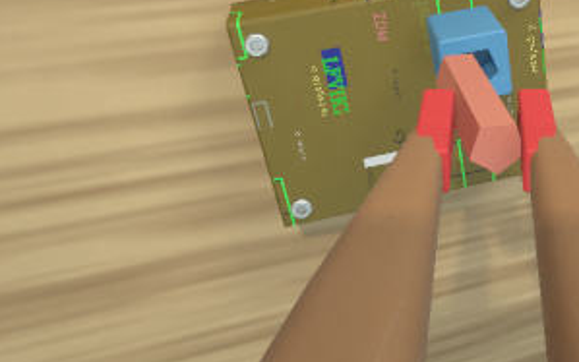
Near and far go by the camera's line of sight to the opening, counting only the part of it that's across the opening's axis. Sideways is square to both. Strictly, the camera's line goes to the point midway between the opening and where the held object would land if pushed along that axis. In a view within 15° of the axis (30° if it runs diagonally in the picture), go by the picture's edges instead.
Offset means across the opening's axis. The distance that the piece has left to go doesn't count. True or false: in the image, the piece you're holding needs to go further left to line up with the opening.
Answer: False
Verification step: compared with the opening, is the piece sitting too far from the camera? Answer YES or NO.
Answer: NO
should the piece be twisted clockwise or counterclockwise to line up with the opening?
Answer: counterclockwise
